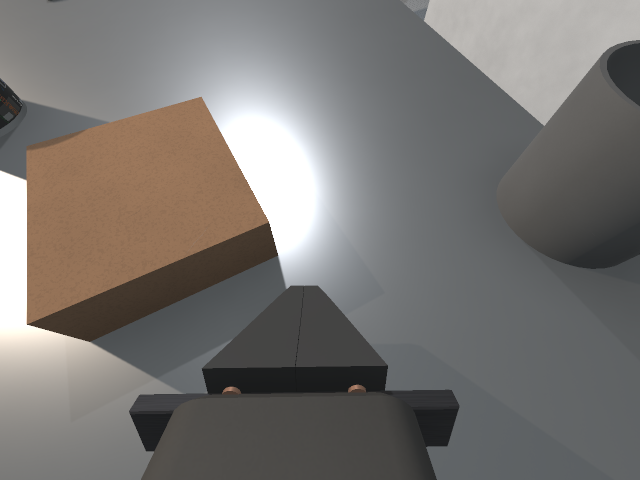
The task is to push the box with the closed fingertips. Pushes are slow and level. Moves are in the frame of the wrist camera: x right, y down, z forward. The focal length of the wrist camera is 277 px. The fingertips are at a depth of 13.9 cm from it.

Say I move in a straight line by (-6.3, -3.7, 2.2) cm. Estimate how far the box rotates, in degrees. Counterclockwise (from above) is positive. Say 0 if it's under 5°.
0
